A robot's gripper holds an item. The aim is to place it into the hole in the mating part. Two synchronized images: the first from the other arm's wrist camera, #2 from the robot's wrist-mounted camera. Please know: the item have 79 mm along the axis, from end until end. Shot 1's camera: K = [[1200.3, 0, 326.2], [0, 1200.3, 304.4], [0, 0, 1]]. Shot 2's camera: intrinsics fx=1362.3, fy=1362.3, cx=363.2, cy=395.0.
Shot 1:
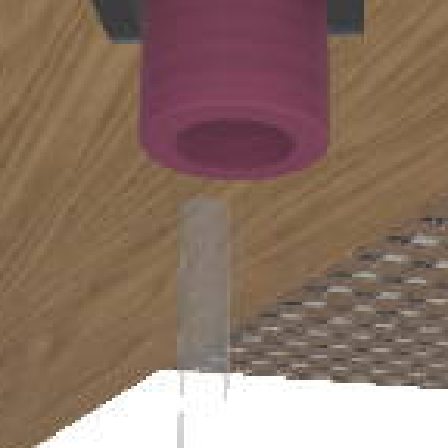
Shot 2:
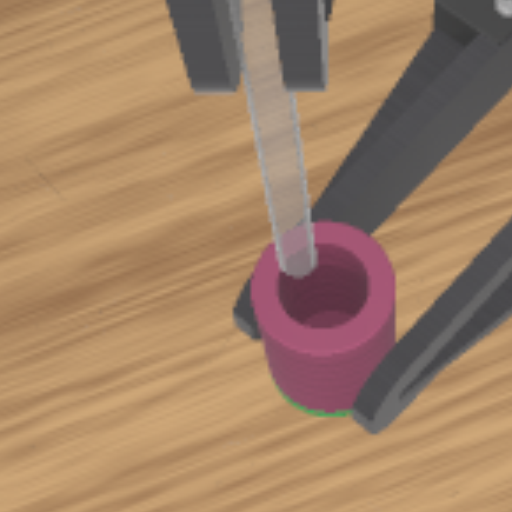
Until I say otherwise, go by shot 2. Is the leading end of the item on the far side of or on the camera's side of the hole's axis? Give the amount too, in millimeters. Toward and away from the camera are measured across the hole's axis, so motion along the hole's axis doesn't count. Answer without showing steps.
far side, 1.8 mm
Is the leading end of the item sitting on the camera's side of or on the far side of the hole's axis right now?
far side
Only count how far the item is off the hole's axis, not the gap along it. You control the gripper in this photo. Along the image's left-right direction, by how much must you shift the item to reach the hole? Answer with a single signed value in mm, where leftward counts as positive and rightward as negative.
-3.6 mm
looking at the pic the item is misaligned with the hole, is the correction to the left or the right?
to the right
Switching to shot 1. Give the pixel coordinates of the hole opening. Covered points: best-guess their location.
(234, 145)
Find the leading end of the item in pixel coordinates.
(206, 206)
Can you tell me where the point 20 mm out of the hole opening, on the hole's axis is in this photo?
(233, 292)
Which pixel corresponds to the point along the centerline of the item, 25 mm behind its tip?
(204, 395)
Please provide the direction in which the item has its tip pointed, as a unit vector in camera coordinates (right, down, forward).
[-0.02, -0.96, 0.28]
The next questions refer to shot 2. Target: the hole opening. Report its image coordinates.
(323, 285)
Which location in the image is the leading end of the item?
(297, 260)
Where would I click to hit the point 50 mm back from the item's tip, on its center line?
(271, 98)
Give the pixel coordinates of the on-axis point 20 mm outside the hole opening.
(316, 234)
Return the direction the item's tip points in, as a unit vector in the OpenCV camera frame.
[0.02, 0.33, 0.94]
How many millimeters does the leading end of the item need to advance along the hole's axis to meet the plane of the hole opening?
7.7 mm
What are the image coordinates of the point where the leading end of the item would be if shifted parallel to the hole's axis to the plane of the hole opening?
(300, 279)
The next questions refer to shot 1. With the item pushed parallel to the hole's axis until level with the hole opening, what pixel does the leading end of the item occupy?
(207, 151)
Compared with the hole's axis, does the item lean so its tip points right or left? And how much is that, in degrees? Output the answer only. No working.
0°
